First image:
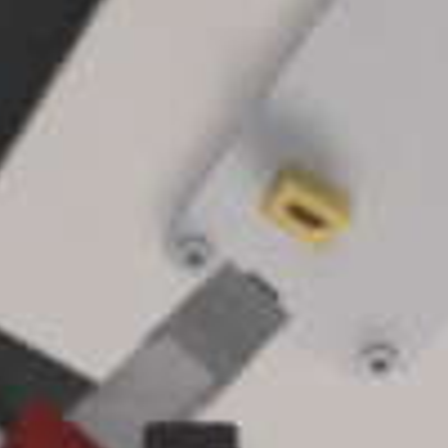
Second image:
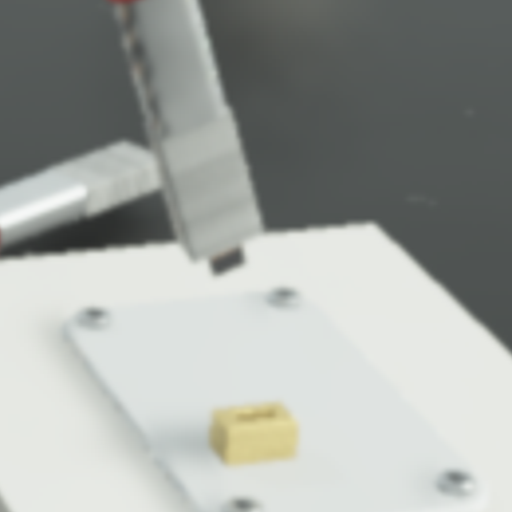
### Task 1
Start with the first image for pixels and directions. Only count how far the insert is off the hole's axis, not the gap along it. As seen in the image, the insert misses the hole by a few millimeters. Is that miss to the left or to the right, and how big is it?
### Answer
To the left, 5 mm

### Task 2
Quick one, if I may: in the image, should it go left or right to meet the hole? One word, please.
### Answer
right

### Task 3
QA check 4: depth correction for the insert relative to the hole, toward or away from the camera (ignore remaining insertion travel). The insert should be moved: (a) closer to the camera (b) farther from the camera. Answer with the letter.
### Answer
b

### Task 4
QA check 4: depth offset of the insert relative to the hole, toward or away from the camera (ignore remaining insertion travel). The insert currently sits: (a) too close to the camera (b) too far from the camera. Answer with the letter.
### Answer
a

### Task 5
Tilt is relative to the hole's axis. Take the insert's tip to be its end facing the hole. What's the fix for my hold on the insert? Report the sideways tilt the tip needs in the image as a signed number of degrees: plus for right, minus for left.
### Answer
-20°

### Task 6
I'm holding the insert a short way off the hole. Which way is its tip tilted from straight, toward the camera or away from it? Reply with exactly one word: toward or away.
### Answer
away

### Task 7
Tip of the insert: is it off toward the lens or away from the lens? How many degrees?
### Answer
Away from the lens, 6°

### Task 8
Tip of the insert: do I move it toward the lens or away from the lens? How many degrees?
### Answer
Toward the lens, 6°
